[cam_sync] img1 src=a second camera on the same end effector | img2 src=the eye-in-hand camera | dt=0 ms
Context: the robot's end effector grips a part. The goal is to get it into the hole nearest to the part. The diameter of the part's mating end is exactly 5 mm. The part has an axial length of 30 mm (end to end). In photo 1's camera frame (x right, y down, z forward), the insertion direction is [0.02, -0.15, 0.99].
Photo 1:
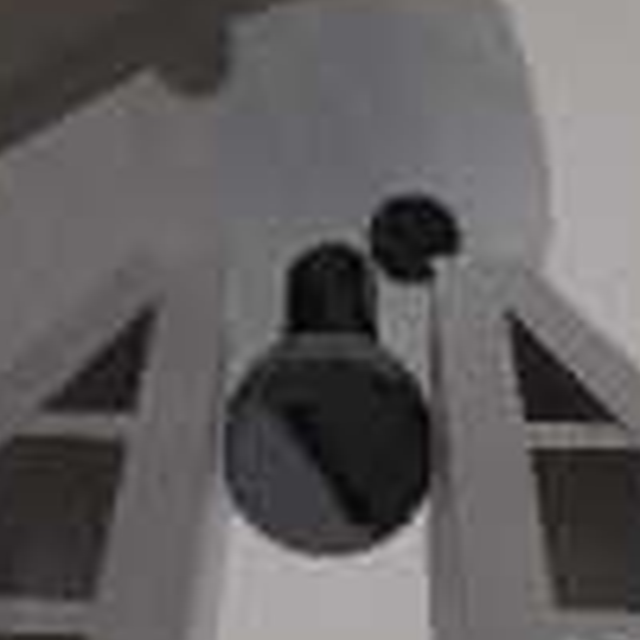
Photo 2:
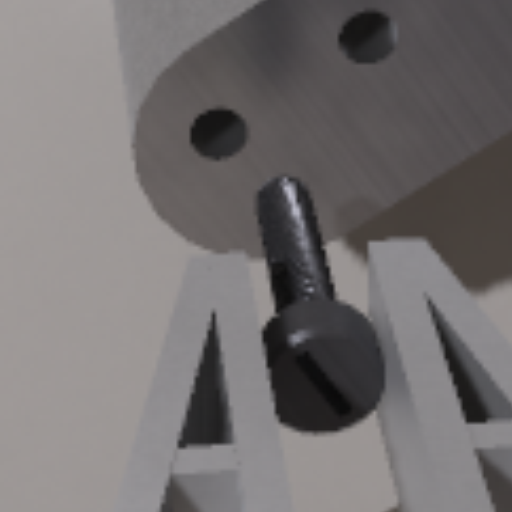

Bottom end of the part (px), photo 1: (331, 286)
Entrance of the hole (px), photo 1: (413, 239)
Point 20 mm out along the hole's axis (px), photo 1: (413, 322)
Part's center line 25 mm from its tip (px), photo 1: (328, 430)
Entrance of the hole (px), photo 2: (218, 134)
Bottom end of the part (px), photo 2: (283, 199)
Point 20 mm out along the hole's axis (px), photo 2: (242, 249)
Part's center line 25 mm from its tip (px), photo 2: (316, 352)
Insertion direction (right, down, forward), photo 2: [-0.10, -0.47, 0.88]
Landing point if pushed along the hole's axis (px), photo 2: (266, 130)
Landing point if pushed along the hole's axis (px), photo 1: (336, 236)
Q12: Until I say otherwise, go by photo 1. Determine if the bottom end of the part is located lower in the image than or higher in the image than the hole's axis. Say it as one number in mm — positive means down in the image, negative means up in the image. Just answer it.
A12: 0
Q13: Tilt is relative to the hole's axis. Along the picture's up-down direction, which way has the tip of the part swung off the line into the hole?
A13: Upward
